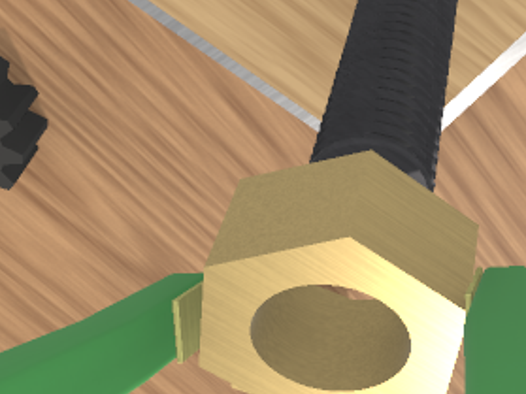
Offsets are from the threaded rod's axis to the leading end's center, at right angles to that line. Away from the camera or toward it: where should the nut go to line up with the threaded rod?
Away from it

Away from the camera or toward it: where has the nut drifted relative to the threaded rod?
Toward it

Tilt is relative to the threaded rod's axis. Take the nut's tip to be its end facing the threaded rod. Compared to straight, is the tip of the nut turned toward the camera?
Yes

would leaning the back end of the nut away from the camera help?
no

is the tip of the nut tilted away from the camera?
no
